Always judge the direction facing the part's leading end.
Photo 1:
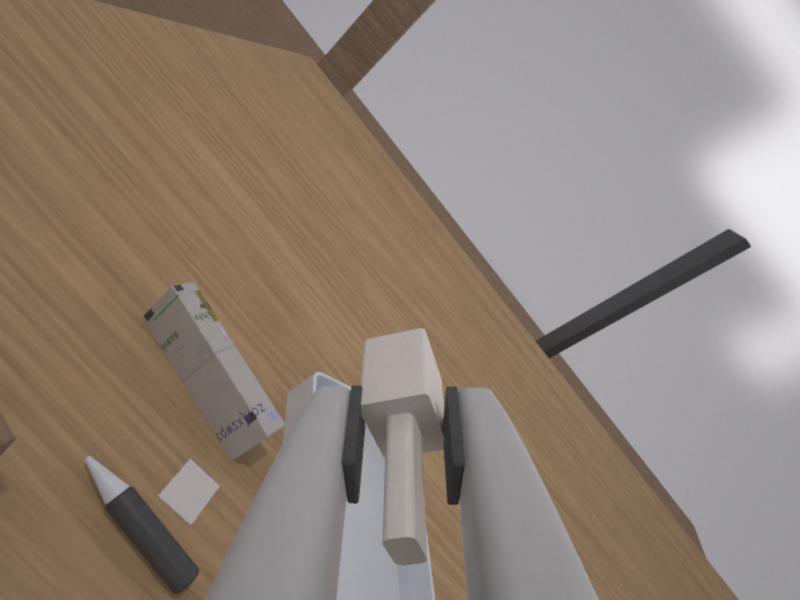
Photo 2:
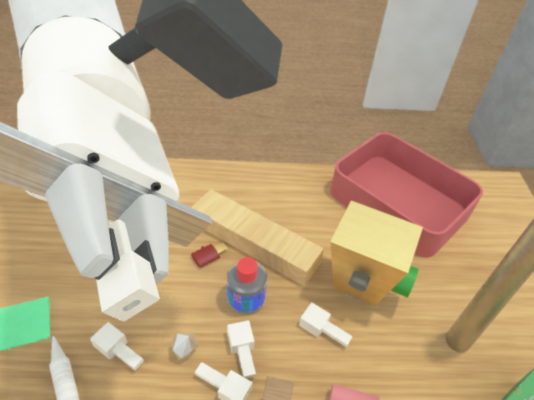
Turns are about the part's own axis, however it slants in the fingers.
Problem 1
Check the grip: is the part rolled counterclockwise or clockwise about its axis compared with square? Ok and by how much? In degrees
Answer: 16 deg clockwise
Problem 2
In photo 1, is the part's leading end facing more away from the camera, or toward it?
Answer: away
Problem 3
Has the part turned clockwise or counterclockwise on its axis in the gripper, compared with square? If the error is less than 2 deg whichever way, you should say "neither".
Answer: clockwise
